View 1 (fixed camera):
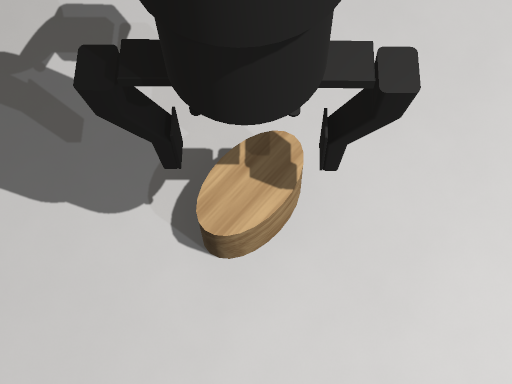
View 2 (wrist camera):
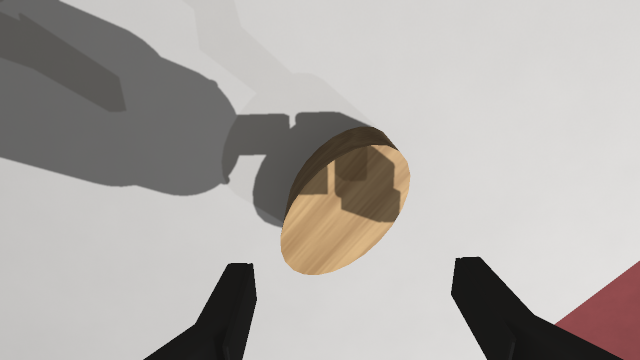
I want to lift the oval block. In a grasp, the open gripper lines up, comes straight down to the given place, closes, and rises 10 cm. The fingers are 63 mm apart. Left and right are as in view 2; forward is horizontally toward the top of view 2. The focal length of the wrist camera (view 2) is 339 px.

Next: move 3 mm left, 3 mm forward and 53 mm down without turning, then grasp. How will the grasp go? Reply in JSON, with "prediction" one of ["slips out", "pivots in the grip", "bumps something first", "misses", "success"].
{"prediction": "success"}

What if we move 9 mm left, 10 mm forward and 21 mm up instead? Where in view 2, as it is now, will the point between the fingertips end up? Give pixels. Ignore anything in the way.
(327, 298)

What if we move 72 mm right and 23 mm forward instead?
(600, 211)

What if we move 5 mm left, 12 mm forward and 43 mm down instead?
(333, 192)

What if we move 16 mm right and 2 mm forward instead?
(405, 272)
